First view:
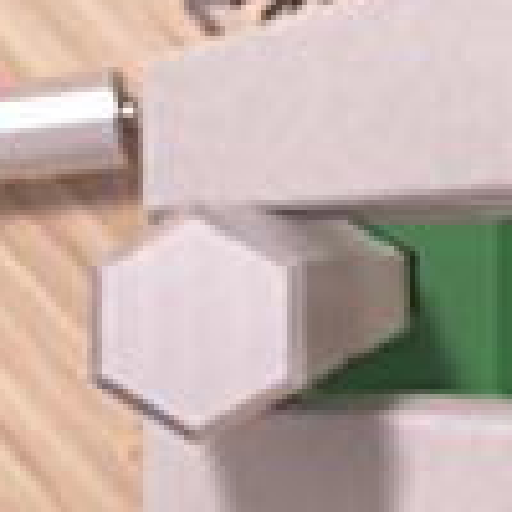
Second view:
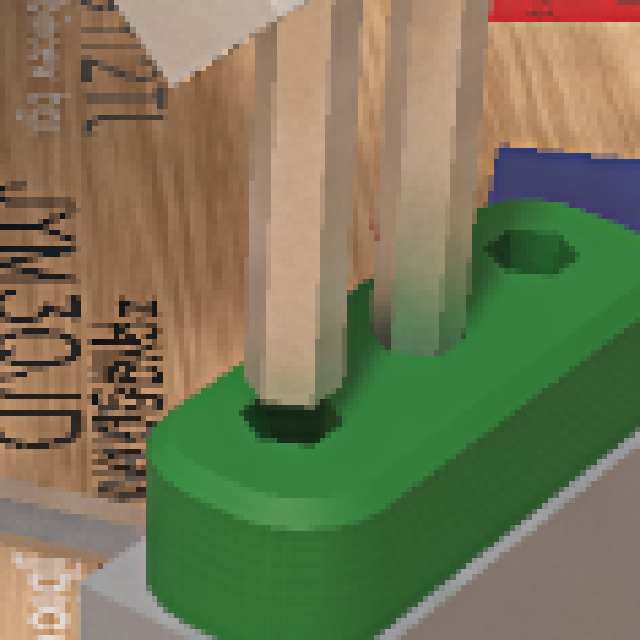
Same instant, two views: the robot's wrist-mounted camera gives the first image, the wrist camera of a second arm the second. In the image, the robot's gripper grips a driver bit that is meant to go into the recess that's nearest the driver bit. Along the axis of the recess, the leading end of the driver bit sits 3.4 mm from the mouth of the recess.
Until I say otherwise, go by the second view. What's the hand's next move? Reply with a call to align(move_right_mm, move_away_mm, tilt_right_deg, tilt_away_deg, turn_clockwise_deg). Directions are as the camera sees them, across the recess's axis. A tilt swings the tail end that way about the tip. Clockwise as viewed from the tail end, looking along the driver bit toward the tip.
align(0.1, 0.1, 0, 0, 0)
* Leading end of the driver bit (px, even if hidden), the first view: (344, 289)
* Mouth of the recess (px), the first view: (348, 290)
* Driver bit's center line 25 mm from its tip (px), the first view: (307, 297)
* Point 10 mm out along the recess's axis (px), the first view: (335, 293)
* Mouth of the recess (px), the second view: (292, 417)
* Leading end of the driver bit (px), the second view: (292, 386)
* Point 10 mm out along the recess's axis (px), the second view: (296, 321)
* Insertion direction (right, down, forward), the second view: [-0.02, 0.87, 0.50]
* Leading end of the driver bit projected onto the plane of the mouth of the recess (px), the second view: (291, 417)
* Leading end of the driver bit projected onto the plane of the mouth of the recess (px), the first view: (348, 288)
